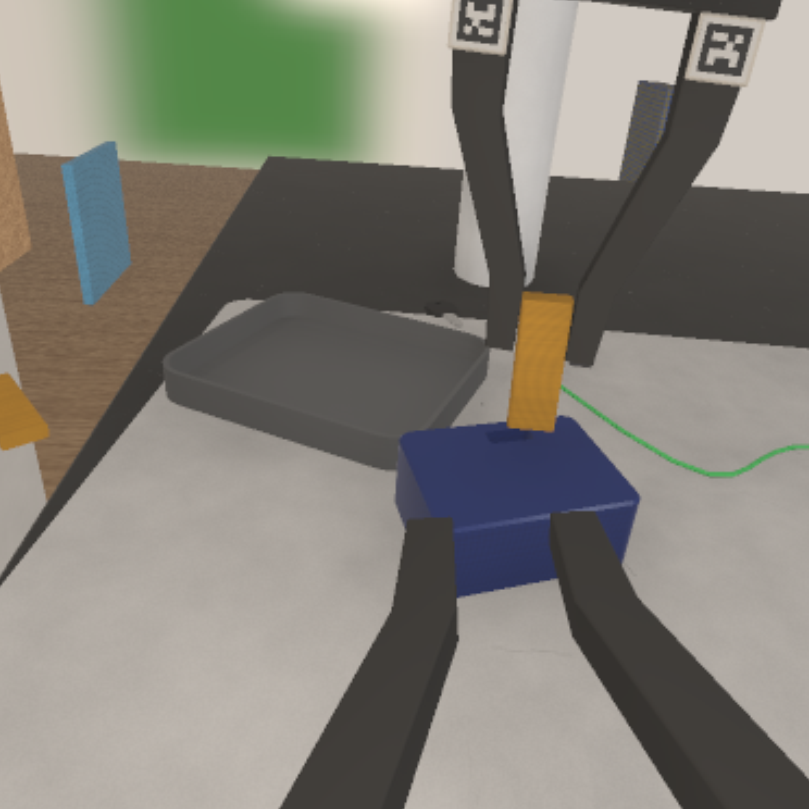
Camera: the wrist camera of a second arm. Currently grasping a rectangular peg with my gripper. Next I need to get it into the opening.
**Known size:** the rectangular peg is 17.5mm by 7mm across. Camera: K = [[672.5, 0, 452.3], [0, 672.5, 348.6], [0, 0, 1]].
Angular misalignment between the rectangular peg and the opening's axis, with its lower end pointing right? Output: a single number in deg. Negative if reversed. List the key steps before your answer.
Lower end at (530,424)
50 mm back along its center line: (547,302)
If it were straight, that would be at (551,301)
The difference has a component of 4.1 px left
At about 2.96 px/mm, that's 4.1 / 2.96 = 1.4 mm
Its back end leans asin(1.4 / 50) = 2° that way, so its lower end points right
So: 2
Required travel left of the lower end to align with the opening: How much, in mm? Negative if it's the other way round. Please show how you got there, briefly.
Lower end at (530,424), opening at (509,435)
Gap along the axis ≈ 8.3 mm
Pushed straight in, it lands at (527,442)
Its miss has a component of 18.4 px right
Scale that way ≈ 2.63 px/mm
Offset = 18.4 / 2.63 = 7.0 mm
So: 7.0
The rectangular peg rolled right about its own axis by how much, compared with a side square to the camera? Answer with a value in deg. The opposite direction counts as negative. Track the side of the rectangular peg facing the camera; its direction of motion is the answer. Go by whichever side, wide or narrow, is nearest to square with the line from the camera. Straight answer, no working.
6
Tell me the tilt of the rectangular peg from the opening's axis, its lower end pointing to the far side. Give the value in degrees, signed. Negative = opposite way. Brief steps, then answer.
Lower end at (530,424)
50 mm back along its center line: (547,302)
If it were straight, that would be at (551,301)
The difference has a component of 1.8 px to the near side
At about 1.08 px/mm, that's 1.8 / 1.08 = 1.7 mm
Its back end leans asin(1.7 / 50) = 2° that way, so its lower end points to the far side
So: 2
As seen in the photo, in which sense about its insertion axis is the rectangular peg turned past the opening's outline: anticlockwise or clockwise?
clockwise
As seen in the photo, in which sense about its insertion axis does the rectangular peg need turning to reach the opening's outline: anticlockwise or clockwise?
anticlockwise
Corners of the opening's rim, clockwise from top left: (483,432), (527,427), (535,438), (491,443)
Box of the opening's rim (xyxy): [483, 427, 535, 443]
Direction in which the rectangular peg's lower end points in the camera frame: [-0.06, 0.88, 0.47]
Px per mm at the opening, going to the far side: 1.4
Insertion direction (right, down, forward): [-0.09, 0.89, 0.45]
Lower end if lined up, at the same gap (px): (512,417)
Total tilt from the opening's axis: 2 deg
